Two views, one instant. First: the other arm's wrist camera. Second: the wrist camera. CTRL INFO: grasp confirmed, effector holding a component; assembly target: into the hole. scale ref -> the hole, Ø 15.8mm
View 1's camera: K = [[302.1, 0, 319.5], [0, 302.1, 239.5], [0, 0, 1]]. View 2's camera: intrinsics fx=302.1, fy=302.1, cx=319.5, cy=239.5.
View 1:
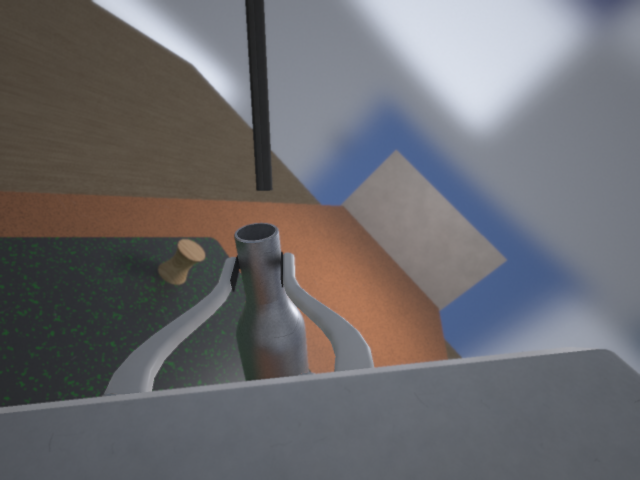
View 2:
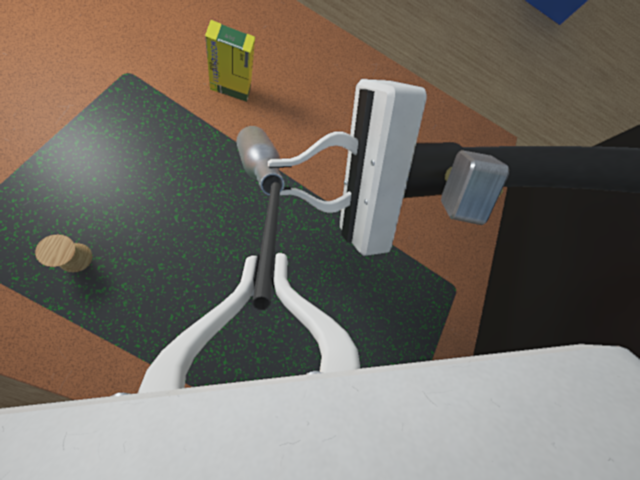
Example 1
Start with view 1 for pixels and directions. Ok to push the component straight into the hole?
No. Swing the component's back end 4 degrees left and 12 degrees towards the camera, pivoting on its tip. Move the component 5 mm left. Then guide it straight in.
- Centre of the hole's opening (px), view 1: [256, 231]
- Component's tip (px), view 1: [264, 190]
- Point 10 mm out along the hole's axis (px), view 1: [253, 209]
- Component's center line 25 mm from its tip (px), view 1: [261, 122]
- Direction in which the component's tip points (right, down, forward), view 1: [0.01, 0.97, 0.26]
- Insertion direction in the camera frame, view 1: [0.04, 0.88, 0.47]
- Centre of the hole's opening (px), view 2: [272, 184]
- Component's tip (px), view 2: [275, 186]
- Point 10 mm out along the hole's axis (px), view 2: [274, 189]
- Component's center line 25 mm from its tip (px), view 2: [274, 200]
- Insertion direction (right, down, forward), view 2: [-0.30, -0.52, 0.80]
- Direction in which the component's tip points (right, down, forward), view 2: [-0.09, -0.49, 0.87]
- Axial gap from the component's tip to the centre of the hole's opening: 17 mm
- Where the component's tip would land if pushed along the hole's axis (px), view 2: [271, 178]
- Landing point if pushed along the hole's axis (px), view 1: [269, 229]
